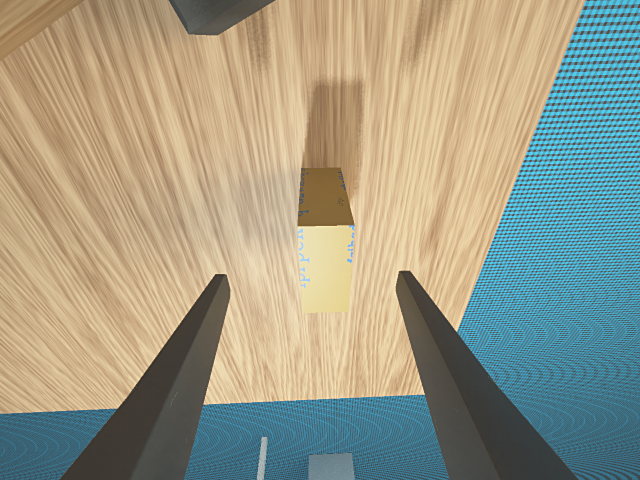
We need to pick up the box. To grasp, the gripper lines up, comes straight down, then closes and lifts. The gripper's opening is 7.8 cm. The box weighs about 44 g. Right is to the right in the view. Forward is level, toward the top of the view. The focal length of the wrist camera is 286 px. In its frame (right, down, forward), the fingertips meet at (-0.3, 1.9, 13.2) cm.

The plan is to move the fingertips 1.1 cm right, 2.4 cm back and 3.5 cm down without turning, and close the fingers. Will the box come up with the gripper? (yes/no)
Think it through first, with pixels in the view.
Open fingertips: (267, 271) and (394, 269)
Their height above the table: 8.0 cm
Way in: clear.
The fingers overlap it by 0.4 cm from their tips.
Width at the pads: 3.0 cm
Once gripped, the pads press on it head-on.
Weight: about 44 g
Center of mass: (323, 234), 0.1 cm horizontally from the middle of where it's gripped
The pads can hold that.
Answer: yes
